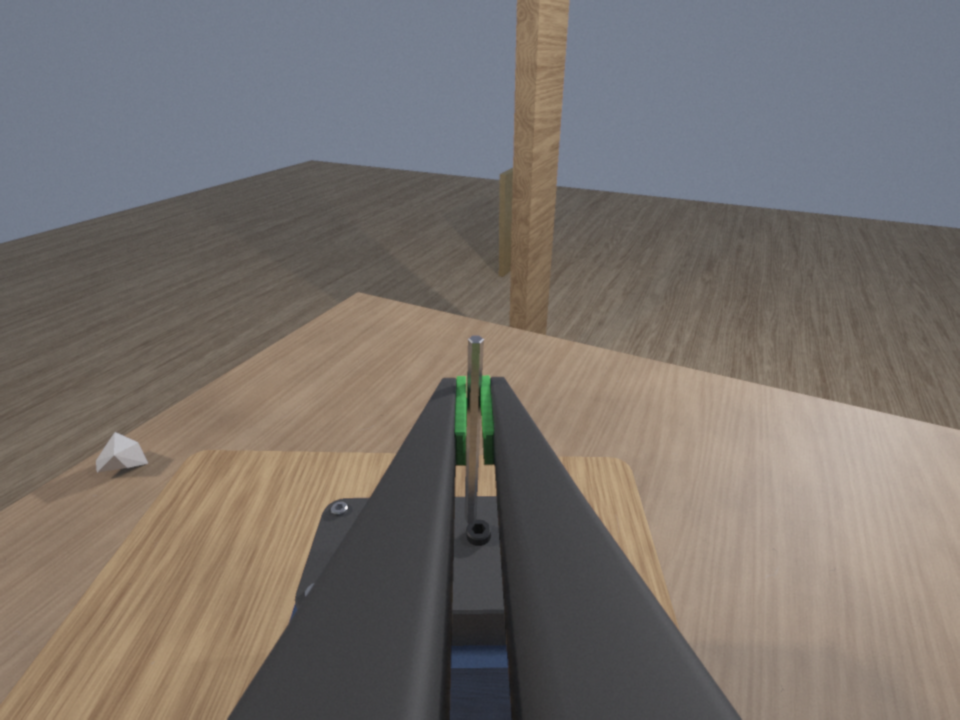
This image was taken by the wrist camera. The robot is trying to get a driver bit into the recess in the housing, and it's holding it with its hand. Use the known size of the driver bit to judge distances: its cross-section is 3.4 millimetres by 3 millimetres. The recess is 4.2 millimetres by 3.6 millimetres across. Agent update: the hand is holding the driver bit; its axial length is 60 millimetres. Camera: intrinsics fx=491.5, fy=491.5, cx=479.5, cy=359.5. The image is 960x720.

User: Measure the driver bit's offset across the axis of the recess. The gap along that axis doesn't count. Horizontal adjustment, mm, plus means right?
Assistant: 2 mm
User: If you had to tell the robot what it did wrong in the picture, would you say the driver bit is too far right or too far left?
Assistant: I'd say it's too far left.
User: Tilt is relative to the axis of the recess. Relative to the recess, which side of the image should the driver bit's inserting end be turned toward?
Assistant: Right
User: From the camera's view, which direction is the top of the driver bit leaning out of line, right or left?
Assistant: Right
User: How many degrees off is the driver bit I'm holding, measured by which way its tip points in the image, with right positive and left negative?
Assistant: -2.4°
